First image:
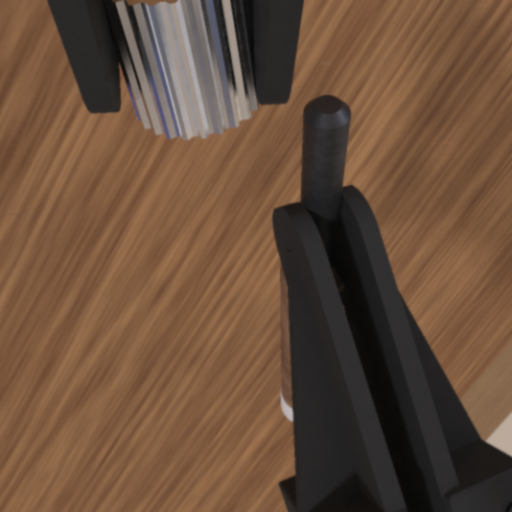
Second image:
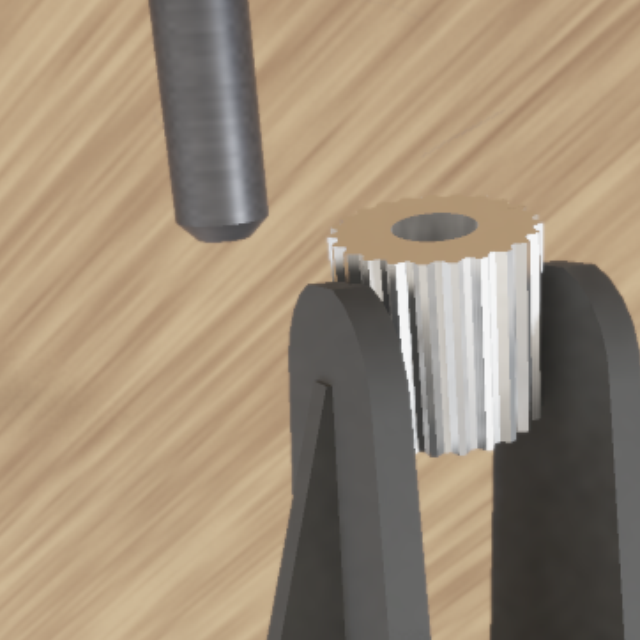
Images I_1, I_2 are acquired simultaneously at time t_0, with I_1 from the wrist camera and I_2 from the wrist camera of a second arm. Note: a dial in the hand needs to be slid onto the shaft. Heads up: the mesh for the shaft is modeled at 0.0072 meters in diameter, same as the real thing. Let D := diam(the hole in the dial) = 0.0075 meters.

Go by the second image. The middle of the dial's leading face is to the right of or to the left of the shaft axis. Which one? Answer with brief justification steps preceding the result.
Leading end at (434, 226), shaft at (224, 237)
Gap along the axis ≈ 1.6 mm
Pushed straight on, it lands at (433, 208)
Its miss has a component of 210.2 px to the right
Scale that way ≈ 12.3 px/mm
Offset = 210.2 / 12.3 = 17.1 mm
So: right
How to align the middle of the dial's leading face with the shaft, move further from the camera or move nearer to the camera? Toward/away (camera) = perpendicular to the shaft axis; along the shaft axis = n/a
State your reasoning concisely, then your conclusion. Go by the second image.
The second image: leading end at (434, 226), shaft at (224, 237)
The first image: leading end at (199, 101), shaft at (327, 104)
Let g be the gap along the axis, d the offset away from the second image's camera, and s the offset to the right in the second image
s ≈ 17.1 mm
In the second image it looks 0.6 mm out along the axis: 0.99 g - 0.16 d + 0.02 s = 0.6
In the first image it looks -0.7 mm out along the axis: 0.78 g + 0.52 d - 0.35 s = -0.7
Solving: g = 1.5 mm, d = 7.9 mm
So: nearer
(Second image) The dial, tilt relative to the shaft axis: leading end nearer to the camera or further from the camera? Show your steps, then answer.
Leading end at (434, 226)
10 mm back along its center line: (440, 334)
If it were straight, that would be at (439, 340)
The difference has a component of 4.9 px further from the camera
At about 3.11 px/mm, that's 4.9 / 3.11 = 1.6 mm
Its rear end leans asin(1.6 / 10) = 9° that way, so its leading end points nearer to the camera
So: nearer
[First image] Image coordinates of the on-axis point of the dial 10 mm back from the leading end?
(183, 31)
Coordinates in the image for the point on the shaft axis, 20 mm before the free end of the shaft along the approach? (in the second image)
(250, 476)
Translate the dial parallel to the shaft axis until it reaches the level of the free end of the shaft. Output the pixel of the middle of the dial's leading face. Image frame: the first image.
(200, 110)
